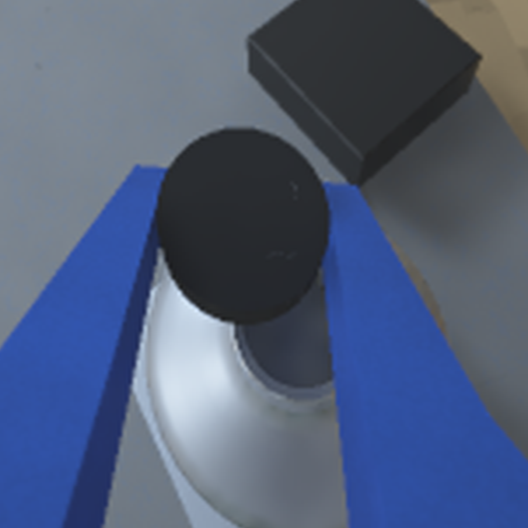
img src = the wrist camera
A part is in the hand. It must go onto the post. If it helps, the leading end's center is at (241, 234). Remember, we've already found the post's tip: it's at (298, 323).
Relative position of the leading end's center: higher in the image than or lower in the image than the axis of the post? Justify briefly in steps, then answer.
Leading end at (241, 234), post at (298, 323)
Gap along the axis ≈ 10.5 mm
Pushed straight on, it lands at (243, 250)
Its miss has a component of 74.0 px up in the image
Scale that way ≈ 6.12 px/mm
Offset = 74.0 / 6.12 = 12.1 mm
Final answer: higher
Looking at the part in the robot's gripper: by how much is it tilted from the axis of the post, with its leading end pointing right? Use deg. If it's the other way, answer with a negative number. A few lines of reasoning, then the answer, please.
Leading end at (241, 234)
10 mm back along its center line: (241, 219)
If it were straight, that would be at (239, 217)
The difference has a component of 2.7 px right
At about 6.04 px/mm, that's 2.7 / 6.04 = 0.4 mm
Its tail end leans asin(0.4 / 10) = 2° that way, so its leading end points left
Final answer: -2
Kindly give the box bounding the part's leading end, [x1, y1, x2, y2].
[161, 154, 322, 324]
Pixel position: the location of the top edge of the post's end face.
(292, 253)
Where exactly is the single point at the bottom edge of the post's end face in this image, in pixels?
(305, 400)
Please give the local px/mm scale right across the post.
5.8
